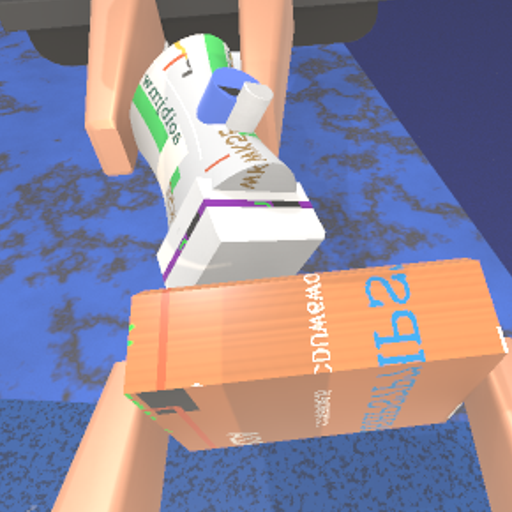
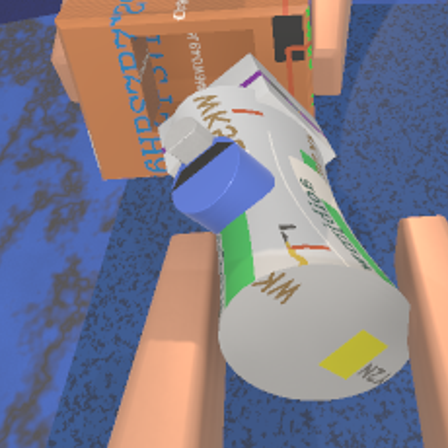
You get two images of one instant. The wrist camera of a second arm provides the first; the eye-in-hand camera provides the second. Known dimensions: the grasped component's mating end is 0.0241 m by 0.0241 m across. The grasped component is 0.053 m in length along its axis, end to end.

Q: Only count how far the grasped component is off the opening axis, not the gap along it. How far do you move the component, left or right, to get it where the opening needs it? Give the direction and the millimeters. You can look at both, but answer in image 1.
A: 8.8 mm right
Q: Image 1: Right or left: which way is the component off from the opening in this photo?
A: It's off to the left.
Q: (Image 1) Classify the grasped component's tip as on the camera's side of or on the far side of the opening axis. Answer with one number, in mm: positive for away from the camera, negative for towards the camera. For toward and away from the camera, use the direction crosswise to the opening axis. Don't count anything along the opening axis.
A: +3.3
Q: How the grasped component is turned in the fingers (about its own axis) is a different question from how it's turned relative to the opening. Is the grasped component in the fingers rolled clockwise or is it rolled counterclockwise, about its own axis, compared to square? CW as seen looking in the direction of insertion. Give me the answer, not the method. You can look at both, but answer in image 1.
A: Counterclockwise
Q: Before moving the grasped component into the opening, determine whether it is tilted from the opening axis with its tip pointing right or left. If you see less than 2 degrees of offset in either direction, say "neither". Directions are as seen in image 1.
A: Right
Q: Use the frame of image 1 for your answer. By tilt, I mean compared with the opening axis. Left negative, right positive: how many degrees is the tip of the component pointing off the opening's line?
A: 17°
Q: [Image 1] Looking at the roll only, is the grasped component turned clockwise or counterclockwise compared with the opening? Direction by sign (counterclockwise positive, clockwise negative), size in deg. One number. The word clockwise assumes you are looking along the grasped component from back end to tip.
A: +32
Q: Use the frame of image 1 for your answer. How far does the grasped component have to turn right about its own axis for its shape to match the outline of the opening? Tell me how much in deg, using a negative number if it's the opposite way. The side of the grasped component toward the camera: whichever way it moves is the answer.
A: -32
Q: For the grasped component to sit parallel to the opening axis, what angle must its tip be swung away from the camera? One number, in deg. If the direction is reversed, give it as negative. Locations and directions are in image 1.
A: +1
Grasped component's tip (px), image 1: (251, 276)
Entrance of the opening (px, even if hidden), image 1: (300, 313)
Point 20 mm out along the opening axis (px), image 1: (291, 221)
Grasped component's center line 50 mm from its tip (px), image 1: (184, 109)
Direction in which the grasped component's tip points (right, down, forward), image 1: [0.38, 0.75, -0.54]
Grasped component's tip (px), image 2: (238, 119)
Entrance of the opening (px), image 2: (200, 83)
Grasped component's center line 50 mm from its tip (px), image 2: (321, 321)
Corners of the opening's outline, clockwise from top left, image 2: (129, 36), (253, 29), (263, 125), (151, 132)
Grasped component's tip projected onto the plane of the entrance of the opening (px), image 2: (241, 91)
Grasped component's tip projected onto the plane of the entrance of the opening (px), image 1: (253, 324)
